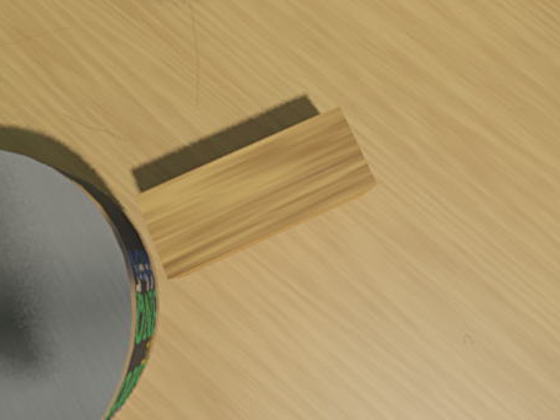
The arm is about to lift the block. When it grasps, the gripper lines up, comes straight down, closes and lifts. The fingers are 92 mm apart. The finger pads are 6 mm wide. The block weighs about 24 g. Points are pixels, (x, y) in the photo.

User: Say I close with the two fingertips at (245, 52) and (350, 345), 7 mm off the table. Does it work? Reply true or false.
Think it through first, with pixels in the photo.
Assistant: Way in: clear.
The fingers overlap it by 22 mm from their tips.
Width at the pads: 22 mm
Once gripped, the pads press on it head-on.
Weight: about 24 g
Center of mass: (258, 195), 11 mm horizontally from the middle of where it's gripped
The pads can hold that.
Answer: true
